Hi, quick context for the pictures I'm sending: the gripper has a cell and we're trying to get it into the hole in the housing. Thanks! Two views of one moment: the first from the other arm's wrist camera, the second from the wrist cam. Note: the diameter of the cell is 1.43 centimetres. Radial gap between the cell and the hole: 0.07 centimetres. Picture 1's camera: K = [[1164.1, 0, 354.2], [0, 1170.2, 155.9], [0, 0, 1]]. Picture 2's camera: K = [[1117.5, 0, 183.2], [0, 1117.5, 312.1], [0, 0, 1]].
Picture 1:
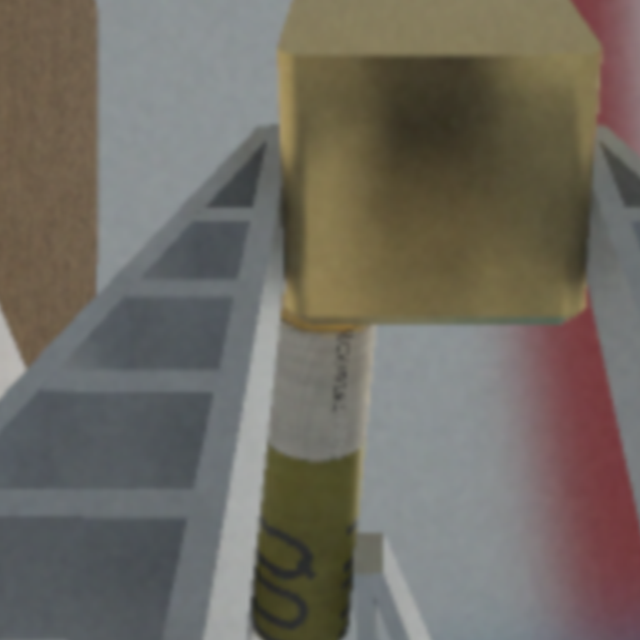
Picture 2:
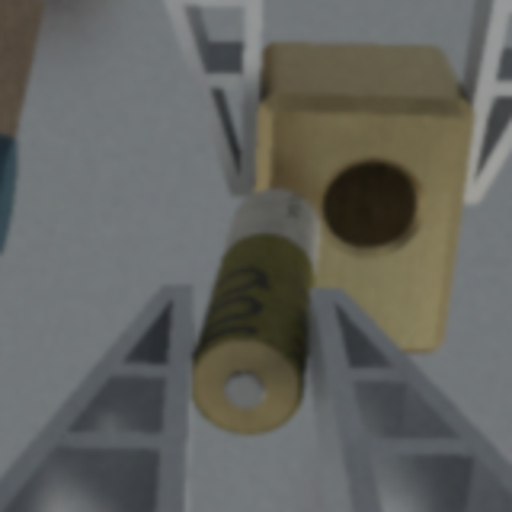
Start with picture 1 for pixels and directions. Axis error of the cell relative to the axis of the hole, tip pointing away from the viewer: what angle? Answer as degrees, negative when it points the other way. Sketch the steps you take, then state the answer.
Tip at (323, 308)
50 mm back along its center line: (300, 622)
If it were straight, that would be at (329, 615)
The difference has a component of 8.6 px toward the viewer
At about 4.94 px/mm, that's 8.6 / 4.94 = 1.7 mm
Its back end leans asin(1.7 / 50) = 2° that way, so its tip points away from the viewer
Answer: +2
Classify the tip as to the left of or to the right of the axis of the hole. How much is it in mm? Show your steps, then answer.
Tip at (323, 308), hole at (443, 264)
Gap along the axis ≈ 6.9 mm
Pushed straight in, it lands at (322, 260)
Its miss has a component of 121.0 px to the left
Scale that way ≈ 7.75 px/mm
Offset = 121.0 / 7.75 = 15.6 mm
Answer: 15.6 mm left
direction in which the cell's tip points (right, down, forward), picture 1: [0.07, -0.95, -0.31]
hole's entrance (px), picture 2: (370, 208)
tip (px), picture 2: (275, 229)
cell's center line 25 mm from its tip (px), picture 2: (262, 297)
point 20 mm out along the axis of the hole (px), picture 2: (381, 262)
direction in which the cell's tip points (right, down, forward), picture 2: [0.15, -0.45, 0.88]
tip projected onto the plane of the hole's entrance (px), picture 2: (275, 212)
